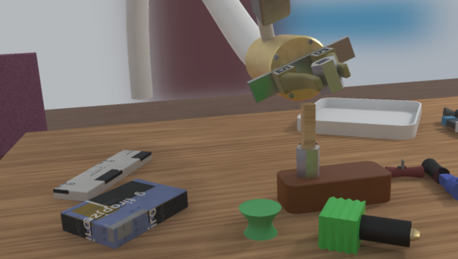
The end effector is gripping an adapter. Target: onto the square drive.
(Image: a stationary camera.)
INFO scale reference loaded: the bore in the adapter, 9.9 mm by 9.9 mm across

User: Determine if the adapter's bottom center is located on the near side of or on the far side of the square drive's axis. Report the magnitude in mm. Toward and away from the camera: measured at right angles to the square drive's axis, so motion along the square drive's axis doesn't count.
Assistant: Can't tell exactly from this view: somewhere between 4.0 mm to the near side and 12.0 mm to the far side. A closer look or another angle would help.

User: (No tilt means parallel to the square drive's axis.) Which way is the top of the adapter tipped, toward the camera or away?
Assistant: toward

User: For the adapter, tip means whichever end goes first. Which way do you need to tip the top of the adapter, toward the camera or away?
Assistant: away
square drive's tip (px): [308, 103]
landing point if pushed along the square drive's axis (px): [332, 104]
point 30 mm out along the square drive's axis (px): [308, 66]
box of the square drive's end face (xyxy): [300, 102, 315, 105]
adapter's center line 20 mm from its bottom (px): [324, 66]
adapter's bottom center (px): [333, 90]

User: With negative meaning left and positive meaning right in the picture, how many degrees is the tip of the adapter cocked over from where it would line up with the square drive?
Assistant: 20°

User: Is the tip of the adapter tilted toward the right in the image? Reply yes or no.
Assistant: yes
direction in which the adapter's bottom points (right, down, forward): [0.39, 0.88, 0.28]
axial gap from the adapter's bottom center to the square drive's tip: 11.2 mm
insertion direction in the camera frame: [0.04, 0.97, 0.25]
